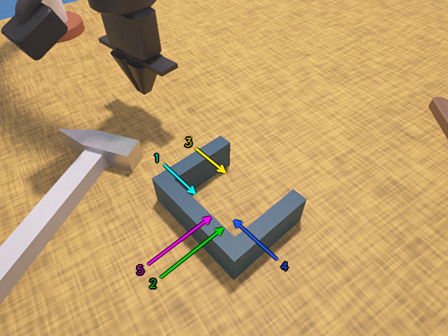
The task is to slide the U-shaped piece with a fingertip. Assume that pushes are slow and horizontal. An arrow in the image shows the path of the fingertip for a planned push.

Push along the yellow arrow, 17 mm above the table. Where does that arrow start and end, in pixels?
From (196, 148) to (224, 171)

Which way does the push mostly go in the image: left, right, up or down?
right

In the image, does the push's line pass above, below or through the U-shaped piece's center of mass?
Above it

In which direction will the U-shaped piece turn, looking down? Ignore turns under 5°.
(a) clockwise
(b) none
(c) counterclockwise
a
